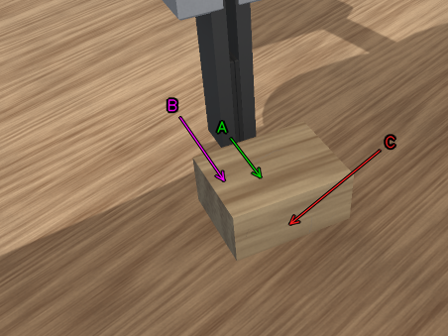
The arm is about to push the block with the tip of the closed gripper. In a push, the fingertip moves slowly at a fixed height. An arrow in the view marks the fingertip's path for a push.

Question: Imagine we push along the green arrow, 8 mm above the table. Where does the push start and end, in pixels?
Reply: From [231, 138] to [260, 177]

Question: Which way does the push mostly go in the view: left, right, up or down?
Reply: down

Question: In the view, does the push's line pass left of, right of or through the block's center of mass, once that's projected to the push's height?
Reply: Through it

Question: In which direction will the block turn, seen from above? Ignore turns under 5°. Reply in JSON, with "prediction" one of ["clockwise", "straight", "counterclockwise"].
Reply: {"prediction": "straight"}
